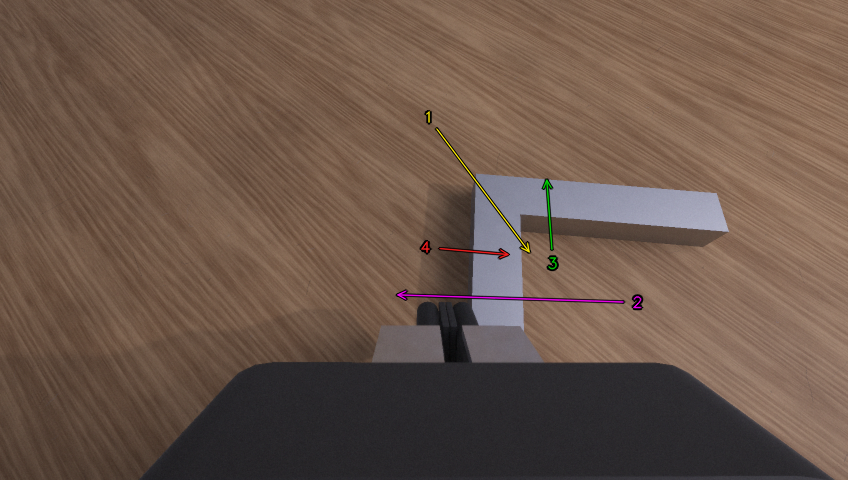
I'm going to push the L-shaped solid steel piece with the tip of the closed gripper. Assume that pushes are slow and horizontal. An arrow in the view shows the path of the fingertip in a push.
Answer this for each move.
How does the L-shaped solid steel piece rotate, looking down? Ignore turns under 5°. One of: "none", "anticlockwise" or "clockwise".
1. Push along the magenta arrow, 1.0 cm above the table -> clockwise
